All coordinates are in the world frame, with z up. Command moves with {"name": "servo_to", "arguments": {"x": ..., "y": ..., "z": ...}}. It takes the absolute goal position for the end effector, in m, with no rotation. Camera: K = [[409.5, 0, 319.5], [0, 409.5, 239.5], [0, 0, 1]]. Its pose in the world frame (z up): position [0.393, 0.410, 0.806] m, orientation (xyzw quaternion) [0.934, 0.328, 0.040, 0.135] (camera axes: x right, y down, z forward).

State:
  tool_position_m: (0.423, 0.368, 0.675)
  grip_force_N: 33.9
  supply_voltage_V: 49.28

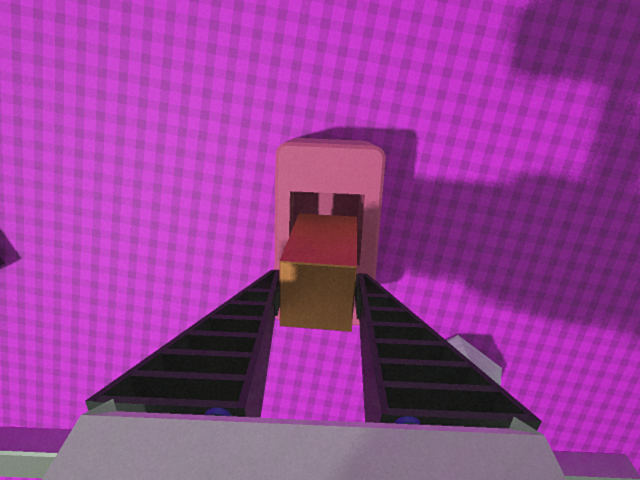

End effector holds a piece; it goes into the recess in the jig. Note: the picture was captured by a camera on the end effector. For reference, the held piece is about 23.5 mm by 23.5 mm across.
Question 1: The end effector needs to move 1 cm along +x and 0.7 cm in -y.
{"name": "servo_to", "arguments": {"x": 0.433, "y": 0.361, "z": 0.675}}
